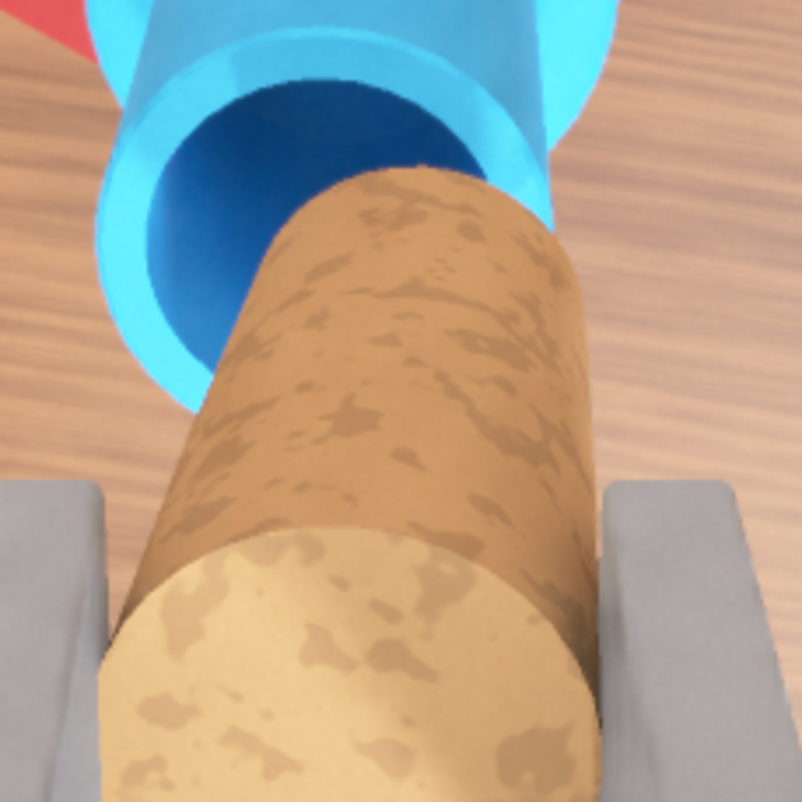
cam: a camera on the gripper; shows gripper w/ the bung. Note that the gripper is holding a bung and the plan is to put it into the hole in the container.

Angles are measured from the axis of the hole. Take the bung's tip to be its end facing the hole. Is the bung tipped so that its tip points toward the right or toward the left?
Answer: Its tip points toward the right.
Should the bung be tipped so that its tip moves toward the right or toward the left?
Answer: Its tip should move toward the left.
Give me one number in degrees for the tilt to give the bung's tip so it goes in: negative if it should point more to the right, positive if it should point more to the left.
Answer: +3°
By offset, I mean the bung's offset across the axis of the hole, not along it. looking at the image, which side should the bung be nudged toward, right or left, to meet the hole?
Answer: left
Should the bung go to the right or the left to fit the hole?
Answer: It should go to the left.
